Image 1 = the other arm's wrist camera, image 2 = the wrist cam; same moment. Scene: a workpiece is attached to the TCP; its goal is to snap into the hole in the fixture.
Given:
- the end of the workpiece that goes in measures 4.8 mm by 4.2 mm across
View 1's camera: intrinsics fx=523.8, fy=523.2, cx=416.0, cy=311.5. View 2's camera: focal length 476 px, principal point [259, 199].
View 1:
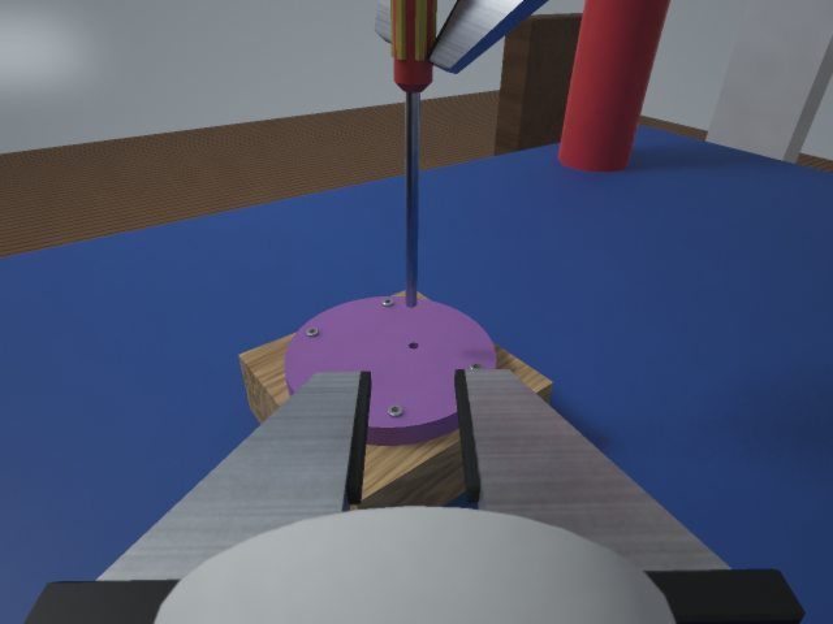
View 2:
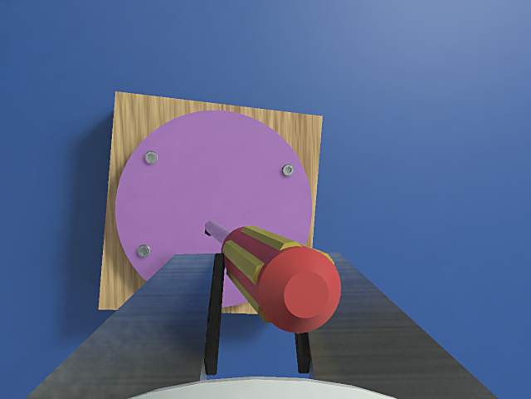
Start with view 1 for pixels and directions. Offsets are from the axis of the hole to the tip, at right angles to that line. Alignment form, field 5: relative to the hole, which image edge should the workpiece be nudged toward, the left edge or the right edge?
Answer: Right edge

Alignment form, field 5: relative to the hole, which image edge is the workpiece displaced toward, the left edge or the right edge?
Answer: Left edge

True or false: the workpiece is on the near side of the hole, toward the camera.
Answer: True

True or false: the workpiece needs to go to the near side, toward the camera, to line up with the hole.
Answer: False
